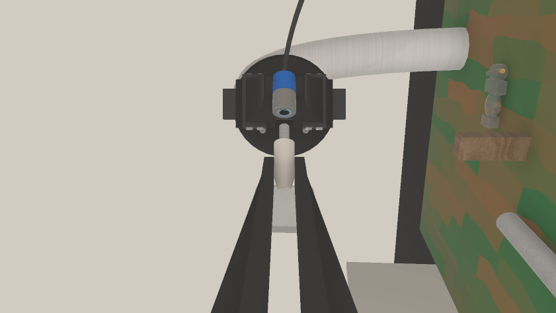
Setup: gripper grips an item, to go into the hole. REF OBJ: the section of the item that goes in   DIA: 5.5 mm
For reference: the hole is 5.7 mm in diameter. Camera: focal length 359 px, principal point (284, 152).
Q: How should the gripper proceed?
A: It's lined up and straight, so slide it straight in.

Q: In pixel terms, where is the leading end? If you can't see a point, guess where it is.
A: (284, 125)

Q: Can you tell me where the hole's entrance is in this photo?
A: (284, 112)

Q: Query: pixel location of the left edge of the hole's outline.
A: (279, 112)

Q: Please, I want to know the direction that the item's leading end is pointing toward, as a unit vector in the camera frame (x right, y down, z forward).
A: [0.00, -0.91, 0.41]

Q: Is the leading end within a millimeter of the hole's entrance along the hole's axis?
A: no

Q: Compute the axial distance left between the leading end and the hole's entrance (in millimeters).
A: 7.9

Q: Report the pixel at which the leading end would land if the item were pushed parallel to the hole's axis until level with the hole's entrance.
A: (284, 112)

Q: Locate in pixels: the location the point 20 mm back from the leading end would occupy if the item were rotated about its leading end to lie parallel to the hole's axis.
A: (284, 158)
